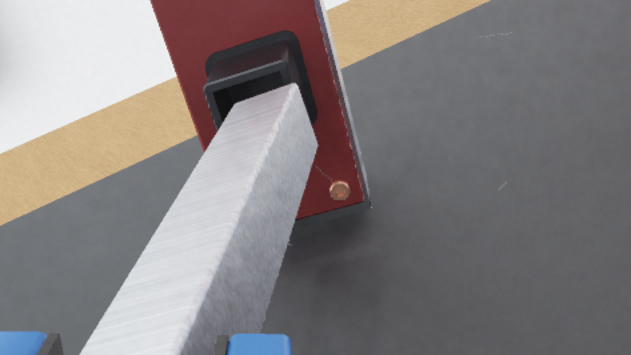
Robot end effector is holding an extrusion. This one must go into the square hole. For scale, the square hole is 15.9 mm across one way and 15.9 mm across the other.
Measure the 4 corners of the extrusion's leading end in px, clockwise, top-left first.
(231, 104), (296, 81), (319, 148), (256, 168)
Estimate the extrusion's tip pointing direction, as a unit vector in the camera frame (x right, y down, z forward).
[0.18, -0.58, 0.79]
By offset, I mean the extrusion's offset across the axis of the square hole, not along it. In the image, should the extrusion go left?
Yes
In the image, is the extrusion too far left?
No
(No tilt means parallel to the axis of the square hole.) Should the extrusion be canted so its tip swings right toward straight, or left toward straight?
Left
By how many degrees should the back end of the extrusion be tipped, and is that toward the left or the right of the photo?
6°, toward the right.
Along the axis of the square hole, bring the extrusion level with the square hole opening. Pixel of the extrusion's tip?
(277, 114)
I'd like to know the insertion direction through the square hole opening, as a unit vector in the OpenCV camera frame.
[0.07, -0.56, 0.82]
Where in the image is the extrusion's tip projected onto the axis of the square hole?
(253, 127)
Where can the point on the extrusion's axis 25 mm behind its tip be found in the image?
(256, 169)
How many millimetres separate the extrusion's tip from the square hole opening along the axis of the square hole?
8.9 mm
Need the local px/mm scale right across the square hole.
4.4
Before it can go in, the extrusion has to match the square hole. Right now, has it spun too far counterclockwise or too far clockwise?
counterclockwise
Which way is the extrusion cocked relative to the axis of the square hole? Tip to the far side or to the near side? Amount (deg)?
near side, 3°
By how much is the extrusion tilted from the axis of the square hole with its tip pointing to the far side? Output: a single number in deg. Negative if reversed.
-3
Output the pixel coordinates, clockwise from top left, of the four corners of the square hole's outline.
(212, 91), (279, 70), (299, 139), (234, 158)
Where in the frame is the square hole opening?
(256, 115)
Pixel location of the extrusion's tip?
(275, 126)
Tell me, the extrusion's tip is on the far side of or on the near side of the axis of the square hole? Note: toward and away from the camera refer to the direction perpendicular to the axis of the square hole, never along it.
near side
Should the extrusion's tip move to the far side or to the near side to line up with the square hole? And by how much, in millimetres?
far side, 1.2 mm
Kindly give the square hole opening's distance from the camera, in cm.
19.0 cm
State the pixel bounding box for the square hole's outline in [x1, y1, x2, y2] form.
[212, 70, 299, 158]
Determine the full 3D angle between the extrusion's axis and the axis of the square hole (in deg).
6°
